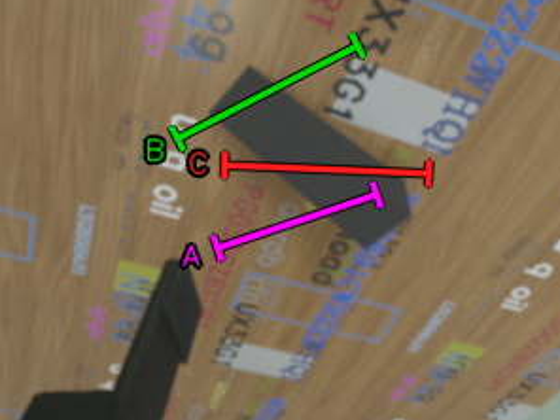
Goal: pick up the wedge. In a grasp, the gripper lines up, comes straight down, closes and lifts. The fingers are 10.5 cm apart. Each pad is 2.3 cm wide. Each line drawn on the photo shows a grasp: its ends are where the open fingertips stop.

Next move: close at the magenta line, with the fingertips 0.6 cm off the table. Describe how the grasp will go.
A finger hits the wedge on the way in.
